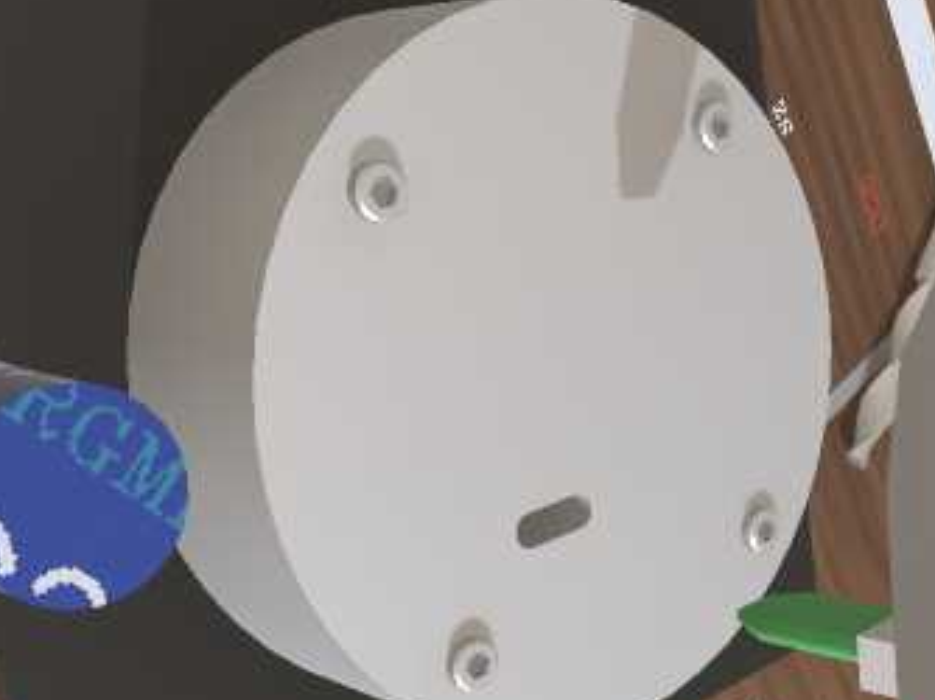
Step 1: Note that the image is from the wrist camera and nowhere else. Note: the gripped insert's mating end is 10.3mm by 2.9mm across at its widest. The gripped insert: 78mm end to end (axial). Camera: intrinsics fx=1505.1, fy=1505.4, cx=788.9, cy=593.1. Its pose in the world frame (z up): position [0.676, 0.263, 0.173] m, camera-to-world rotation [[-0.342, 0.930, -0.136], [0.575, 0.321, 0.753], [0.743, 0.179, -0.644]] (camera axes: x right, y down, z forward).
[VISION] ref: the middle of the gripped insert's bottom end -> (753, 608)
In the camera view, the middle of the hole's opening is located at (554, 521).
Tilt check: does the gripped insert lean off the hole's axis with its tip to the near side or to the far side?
near side
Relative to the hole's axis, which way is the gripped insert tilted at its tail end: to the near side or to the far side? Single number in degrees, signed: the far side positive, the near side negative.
2
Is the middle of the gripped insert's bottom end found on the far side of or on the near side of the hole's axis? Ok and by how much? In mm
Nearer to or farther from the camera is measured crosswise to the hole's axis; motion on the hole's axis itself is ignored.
far side, 5.2 mm
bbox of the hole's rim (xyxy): [516, 494, 591, 548]
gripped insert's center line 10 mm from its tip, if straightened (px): (821, 626)
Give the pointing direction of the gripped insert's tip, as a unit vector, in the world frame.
[0.04, -0.04, -1.00]
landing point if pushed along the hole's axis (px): (577, 563)
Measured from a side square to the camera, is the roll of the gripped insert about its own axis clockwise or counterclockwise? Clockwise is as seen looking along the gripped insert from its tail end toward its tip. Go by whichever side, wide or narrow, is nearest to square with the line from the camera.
counterclockwise
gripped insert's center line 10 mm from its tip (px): (824, 624)
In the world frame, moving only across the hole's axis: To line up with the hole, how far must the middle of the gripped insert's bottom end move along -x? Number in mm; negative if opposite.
3.5
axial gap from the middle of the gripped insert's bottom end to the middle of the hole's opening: 30.0 mm
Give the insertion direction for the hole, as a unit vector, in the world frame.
[0.00, 0.00, -1.00]
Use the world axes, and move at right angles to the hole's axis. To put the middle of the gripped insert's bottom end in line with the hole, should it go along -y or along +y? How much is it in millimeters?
-y, 5.9 mm
